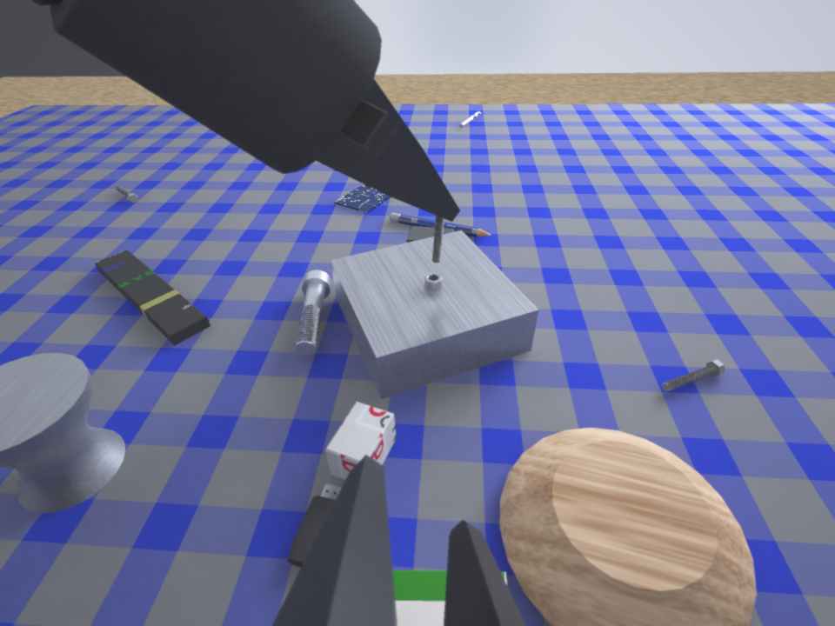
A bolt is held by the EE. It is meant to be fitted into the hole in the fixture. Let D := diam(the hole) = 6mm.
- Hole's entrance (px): (433, 277)
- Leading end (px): (436, 261)
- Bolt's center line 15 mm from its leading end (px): (438, 236)
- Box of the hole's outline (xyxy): [428, 274, 438, 280]
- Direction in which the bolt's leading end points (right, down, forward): [-0.05, 0.80, 0.59]
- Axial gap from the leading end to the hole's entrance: 12.6 mm
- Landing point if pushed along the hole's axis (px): (436, 279)
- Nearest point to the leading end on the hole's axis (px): (433, 258)

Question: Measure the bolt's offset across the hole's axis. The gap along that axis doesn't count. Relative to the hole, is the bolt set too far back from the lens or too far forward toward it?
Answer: Too far forward toward the lens, 2.3 mm.

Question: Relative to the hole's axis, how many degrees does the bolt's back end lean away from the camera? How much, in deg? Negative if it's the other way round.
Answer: 3

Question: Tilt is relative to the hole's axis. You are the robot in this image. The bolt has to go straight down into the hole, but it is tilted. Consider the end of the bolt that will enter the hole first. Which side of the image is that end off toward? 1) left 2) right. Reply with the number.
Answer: 1

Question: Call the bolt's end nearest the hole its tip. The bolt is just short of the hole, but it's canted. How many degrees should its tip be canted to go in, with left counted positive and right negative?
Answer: -4°
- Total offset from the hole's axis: 2.8 mm
